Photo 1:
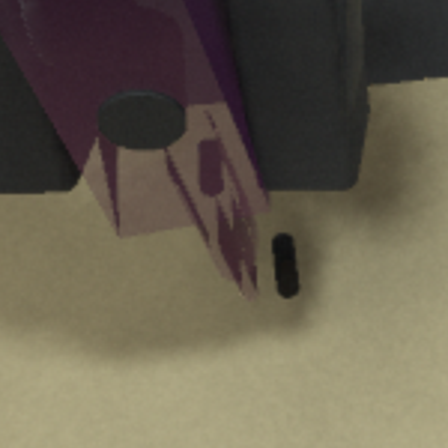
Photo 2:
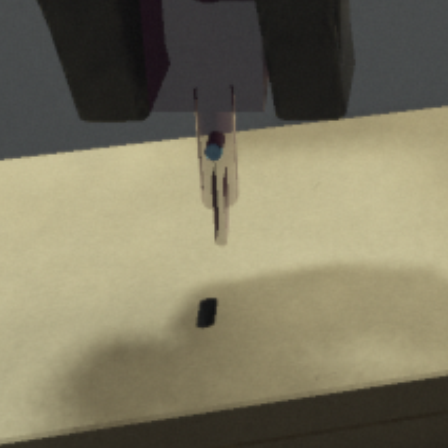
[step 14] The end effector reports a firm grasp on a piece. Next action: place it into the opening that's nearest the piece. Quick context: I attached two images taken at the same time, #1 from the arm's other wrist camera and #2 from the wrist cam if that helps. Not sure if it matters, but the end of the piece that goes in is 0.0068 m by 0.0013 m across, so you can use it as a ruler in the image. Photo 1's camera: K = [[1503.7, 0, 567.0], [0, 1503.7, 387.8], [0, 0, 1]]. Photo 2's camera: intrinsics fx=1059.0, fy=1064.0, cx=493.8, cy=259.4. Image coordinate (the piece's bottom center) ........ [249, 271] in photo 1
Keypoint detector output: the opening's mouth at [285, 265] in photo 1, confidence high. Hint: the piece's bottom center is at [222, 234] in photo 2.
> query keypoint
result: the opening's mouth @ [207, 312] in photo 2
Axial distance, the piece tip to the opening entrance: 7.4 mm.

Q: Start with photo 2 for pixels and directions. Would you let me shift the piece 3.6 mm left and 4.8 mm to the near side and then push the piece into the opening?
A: No. Swing the piece's top 7 degrees left and 2 degrees to the far side, pivoting on its bottom. Then make that move, and slide it straight in.
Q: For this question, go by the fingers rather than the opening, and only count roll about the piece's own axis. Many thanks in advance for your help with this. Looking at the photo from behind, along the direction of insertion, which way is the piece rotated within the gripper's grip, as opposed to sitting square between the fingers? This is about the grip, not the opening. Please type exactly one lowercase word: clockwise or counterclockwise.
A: counterclockwise
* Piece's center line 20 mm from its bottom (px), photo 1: [183, 129]
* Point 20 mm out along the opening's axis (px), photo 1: [258, 132]
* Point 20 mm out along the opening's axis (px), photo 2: [173, 152]
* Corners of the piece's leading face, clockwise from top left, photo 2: [219, 223], [230, 223], [226, 246], [214, 246]
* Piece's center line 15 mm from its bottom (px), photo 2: [215, 114]
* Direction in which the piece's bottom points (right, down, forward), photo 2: [-0.05, 0.90, 0.44]
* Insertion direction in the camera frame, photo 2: [0.07, 0.90, 0.44]
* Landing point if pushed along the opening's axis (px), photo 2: [233, 289]
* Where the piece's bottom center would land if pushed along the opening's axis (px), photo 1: [260, 315]
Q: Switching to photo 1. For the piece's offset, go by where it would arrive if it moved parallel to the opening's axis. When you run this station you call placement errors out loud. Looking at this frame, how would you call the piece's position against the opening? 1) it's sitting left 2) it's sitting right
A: 1
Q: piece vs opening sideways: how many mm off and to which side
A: 3.3 mm, left
